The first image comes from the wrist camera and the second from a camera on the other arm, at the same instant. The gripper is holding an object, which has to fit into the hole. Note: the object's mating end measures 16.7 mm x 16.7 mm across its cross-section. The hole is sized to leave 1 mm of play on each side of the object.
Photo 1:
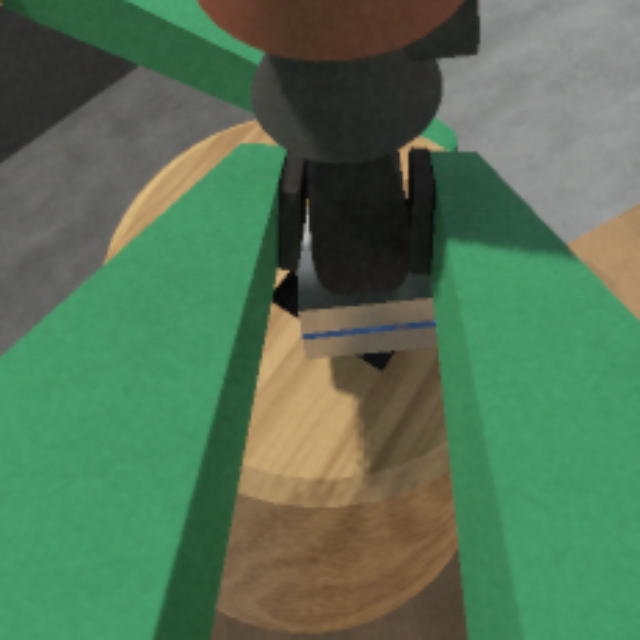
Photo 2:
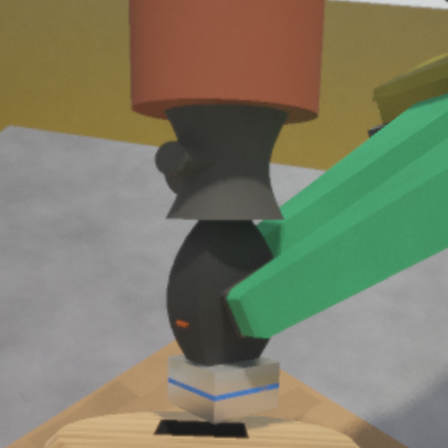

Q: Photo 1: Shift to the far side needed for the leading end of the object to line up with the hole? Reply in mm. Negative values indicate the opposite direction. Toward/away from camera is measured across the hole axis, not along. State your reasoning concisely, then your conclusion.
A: Photo 1: tip at (366, 301), hole at (360, 283)
Photo 2: tip at (222, 406), hole at (201, 428)
Let g be the gap along the axis, d the offset away from photo 1's camera, and s the offset to the right in photo 1
s ≈ 1.2 mm
In photo 1 it looks -2.2 mm out along the axis: 0.52 g + 0.85 d - 0.01 s = -2.2
In photo 2 it looks 4.8 mm out along the axis: 0.98 g - 0.07 d + 0.16 s = 4.8
Solving: g = 4.3 mm, d = -5.2 mm
Answer: 5.2
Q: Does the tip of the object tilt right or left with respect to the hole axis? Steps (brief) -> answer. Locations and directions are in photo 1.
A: Tip at (366, 301)
30 mm back along its center line: (351, 140)
If it were straight, that would be at (385, 163)
The difference has a component of 37.2 px left
At about 8.65 px/mm, that's 37.2 / 8.65 = 4.3 mm
Its back end leans asin(4.3 / 30) = 8° that way, so its tip points right
Answer: right
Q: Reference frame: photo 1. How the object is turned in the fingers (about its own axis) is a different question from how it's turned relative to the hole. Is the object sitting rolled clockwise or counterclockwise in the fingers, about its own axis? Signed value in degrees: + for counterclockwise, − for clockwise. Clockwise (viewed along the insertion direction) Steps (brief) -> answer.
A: Across its tip, its midline runs from (307, 307) to (425, 295)
Square in the fingers, that would run from (307, 302) to (425, 300)
So it's rolled about 6° counterclockwise
Answer: 6
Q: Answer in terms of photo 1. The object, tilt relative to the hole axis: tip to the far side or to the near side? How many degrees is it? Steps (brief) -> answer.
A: Tip at (366, 301)
30 mm back along its center line: (351, 140)
If it were straight, that would be at (385, 163)
The difference has a component of 20.0 px to the far side
At about 6.84 px/mm, that's 20.0 / 6.84 = 2.9 mm
Its back end leans asin(2.9 / 30) = 6° that way, so its tip points to the near side
Answer: near side, 6 deg
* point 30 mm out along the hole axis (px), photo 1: (377, 150)
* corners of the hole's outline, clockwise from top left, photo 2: (160, 419), (244, 422), (249, 438), (152, 435)
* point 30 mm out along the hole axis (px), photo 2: (207, 283)
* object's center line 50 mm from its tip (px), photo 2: (226, 158)
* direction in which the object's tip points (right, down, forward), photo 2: [-0.01, 0.96, 0.27]
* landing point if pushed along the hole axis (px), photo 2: (221, 426)
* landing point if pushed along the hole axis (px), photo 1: (364, 318)
